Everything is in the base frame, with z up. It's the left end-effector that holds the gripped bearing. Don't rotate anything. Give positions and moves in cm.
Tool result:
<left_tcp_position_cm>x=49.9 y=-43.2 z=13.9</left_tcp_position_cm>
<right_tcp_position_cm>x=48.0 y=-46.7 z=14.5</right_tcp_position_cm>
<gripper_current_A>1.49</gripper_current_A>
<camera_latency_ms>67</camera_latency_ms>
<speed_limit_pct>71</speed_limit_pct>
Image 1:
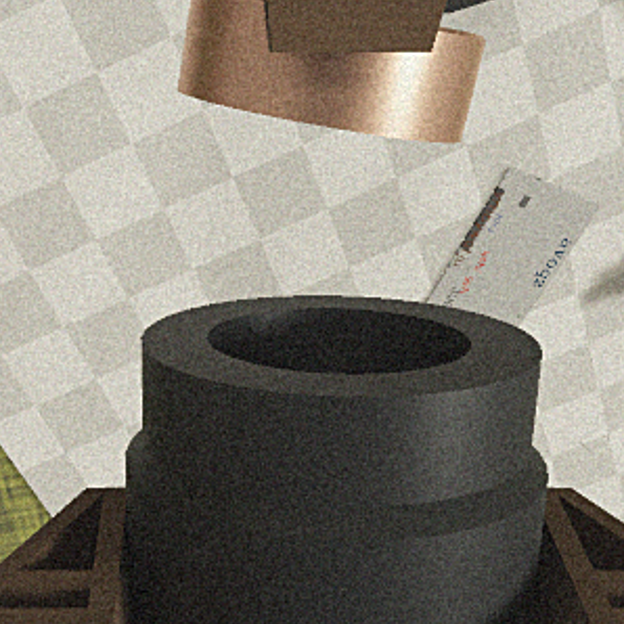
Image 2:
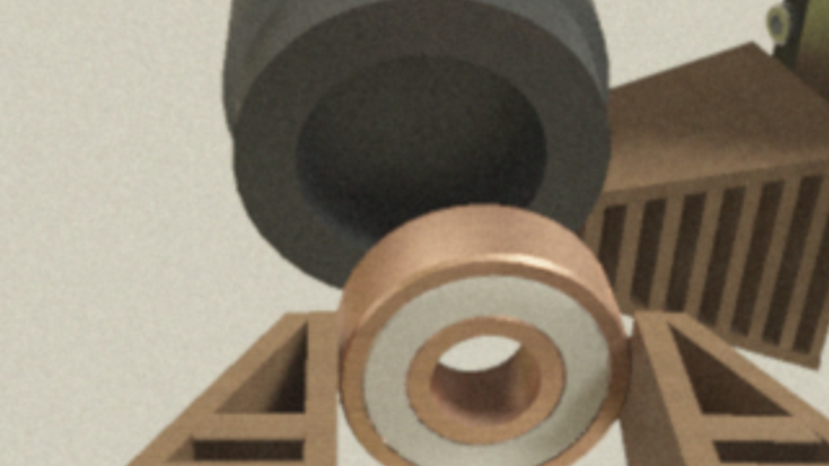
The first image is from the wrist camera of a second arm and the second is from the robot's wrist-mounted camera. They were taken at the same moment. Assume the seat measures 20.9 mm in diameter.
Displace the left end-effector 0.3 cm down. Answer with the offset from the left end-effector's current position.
x=0.0 y=0.0 z=-0.3
